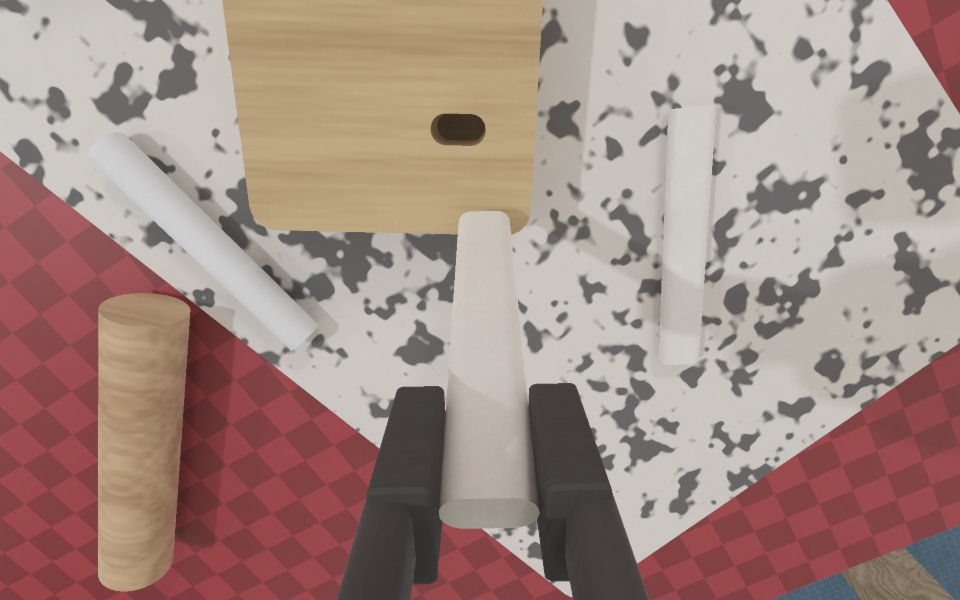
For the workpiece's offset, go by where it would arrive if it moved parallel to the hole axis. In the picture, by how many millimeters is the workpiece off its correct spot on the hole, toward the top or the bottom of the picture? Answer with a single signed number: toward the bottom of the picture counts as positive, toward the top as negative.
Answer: +23 mm
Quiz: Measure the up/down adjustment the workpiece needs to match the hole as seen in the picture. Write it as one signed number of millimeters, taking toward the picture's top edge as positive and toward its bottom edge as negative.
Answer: +23 mm
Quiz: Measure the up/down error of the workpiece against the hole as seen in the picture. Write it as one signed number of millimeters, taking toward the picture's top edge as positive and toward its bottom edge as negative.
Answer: -23 mm
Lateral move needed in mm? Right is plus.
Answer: -7 mm
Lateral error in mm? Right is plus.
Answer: 7 mm
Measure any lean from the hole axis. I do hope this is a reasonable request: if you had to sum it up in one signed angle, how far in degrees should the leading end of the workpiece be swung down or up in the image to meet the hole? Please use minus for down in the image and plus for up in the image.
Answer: -15°
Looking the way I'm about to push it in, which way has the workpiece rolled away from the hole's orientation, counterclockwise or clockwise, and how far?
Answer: Counterclockwise, 3°.
